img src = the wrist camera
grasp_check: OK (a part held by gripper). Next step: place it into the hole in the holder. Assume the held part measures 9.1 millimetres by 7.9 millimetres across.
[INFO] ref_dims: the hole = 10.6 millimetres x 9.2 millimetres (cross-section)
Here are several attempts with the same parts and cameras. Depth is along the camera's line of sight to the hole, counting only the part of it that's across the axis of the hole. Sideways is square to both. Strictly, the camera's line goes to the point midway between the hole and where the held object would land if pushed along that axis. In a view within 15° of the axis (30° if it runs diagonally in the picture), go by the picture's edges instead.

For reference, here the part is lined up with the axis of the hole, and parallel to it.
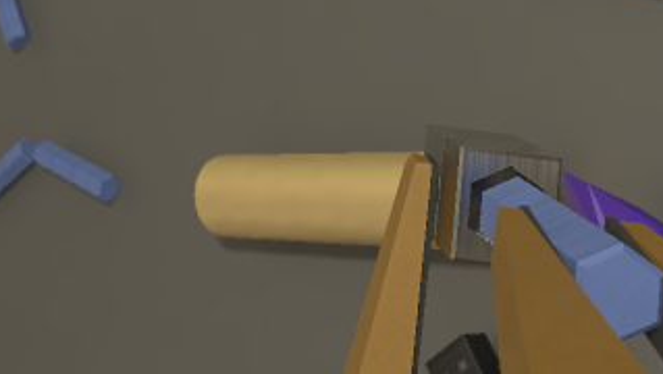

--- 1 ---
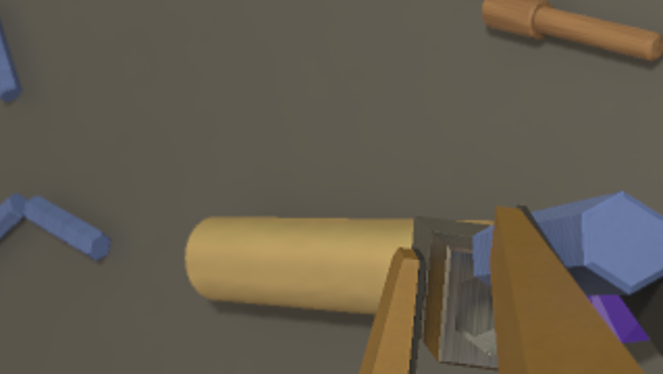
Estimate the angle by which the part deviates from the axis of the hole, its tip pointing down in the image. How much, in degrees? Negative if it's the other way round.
13
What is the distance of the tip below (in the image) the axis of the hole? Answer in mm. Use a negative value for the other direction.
-6.8
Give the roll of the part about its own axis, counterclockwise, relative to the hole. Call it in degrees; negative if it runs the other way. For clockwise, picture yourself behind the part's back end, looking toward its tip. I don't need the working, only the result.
3
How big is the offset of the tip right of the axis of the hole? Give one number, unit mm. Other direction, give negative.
0.8

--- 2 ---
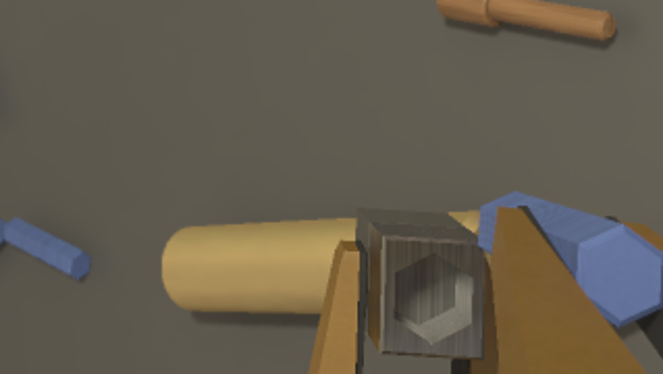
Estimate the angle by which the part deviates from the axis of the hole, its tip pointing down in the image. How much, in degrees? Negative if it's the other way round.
3
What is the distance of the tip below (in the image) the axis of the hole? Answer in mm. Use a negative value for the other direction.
-8.1
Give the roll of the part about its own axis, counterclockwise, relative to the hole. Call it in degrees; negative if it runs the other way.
-4
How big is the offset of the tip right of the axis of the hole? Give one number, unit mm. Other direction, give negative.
9.4

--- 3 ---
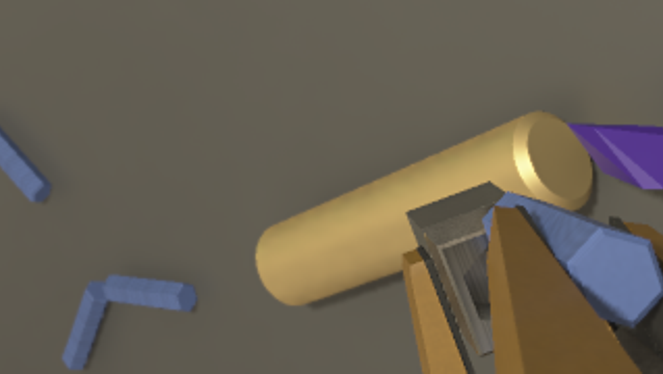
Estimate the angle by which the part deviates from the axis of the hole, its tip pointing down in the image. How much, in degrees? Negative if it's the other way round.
5
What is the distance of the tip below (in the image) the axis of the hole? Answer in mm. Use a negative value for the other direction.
-6.7
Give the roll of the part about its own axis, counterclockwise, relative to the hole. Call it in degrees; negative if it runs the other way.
-5
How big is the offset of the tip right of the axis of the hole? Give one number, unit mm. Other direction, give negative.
1.4

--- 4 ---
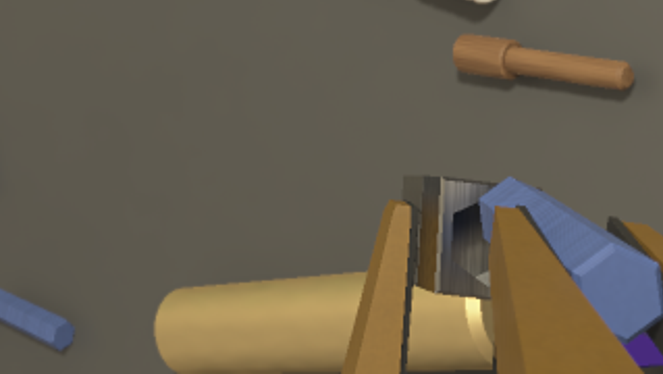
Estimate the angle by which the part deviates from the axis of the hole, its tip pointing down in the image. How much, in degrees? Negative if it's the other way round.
-8
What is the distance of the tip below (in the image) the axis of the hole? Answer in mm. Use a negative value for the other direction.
-3.2
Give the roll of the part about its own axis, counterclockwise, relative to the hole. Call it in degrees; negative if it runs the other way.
12
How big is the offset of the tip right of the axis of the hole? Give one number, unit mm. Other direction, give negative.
2.5

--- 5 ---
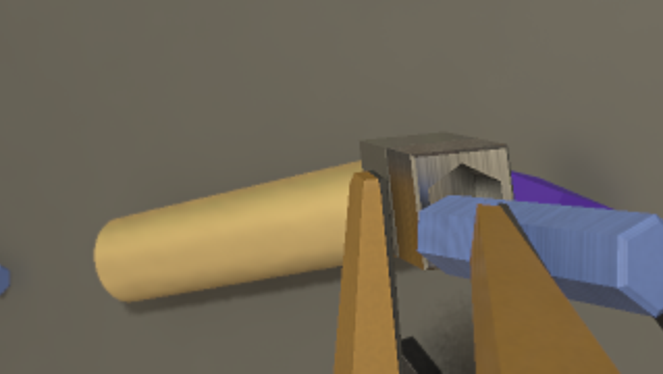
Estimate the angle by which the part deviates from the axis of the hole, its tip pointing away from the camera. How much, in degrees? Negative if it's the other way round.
-8
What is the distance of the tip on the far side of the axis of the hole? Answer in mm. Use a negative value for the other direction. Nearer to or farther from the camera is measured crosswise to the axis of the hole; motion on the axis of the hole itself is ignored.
-2.4
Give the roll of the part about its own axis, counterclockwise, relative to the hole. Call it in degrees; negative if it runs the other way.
-12
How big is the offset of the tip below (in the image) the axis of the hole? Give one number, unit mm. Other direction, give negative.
3.9

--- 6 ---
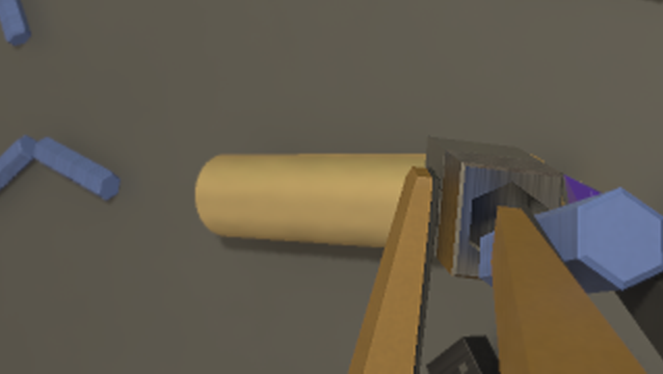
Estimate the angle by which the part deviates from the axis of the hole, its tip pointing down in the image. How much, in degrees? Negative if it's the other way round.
15
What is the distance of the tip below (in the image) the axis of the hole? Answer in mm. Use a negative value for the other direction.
3.6
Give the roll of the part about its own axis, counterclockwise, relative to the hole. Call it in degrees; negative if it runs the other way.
0
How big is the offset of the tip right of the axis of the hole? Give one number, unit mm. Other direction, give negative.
-0.4

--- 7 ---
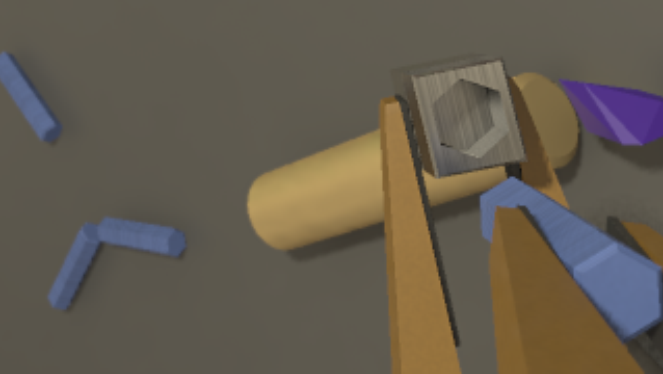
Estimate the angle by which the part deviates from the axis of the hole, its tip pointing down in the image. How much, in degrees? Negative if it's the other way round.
-2
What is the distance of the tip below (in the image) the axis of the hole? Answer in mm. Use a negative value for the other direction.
10.2
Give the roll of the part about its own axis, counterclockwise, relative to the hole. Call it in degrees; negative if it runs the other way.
-11
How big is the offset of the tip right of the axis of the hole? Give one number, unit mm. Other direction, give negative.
1.8
